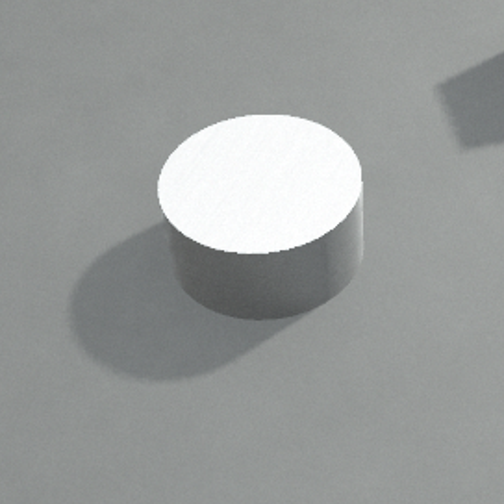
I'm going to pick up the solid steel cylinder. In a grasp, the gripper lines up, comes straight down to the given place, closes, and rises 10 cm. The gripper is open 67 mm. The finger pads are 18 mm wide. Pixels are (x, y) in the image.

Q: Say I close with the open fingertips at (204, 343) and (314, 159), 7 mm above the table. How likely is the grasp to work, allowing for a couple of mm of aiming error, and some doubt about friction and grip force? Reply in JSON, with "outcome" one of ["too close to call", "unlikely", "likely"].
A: {"outcome": "likely"}
